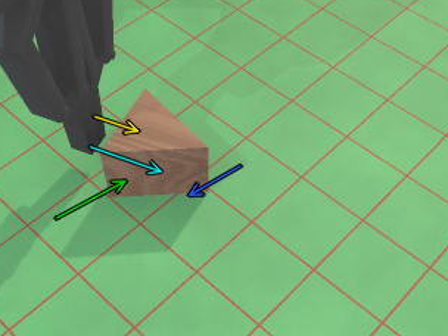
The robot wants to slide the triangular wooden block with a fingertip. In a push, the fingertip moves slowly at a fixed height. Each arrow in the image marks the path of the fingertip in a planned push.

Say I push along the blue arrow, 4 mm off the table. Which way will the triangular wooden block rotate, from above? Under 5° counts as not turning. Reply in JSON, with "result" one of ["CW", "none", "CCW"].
{"result": "CW"}
